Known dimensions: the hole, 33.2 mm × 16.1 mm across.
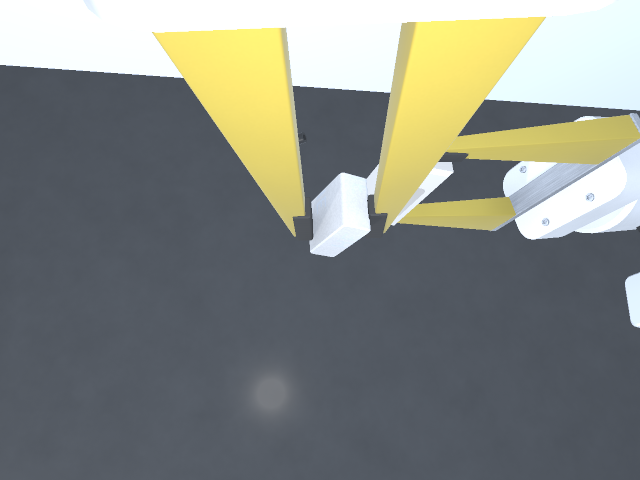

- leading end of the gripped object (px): (336, 192)
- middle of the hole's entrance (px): (397, 202)
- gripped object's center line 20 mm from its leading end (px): (338, 235)
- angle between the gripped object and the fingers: 90.0°
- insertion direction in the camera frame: [-0.03, -0.91, 0.41]
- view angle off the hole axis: 61.8°
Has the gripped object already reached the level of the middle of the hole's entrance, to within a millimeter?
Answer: no
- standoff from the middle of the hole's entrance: 20 mm
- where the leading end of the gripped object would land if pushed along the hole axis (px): (334, 151)
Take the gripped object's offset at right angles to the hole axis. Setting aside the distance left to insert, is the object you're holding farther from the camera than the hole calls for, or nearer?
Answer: Nearer
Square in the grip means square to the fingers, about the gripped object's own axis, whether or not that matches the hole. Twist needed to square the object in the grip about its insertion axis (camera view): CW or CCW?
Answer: CCW
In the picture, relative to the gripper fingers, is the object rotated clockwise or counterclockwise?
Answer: It's rotated clockwise.
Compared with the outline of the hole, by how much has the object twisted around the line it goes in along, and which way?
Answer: Clockwise, 8.3°.
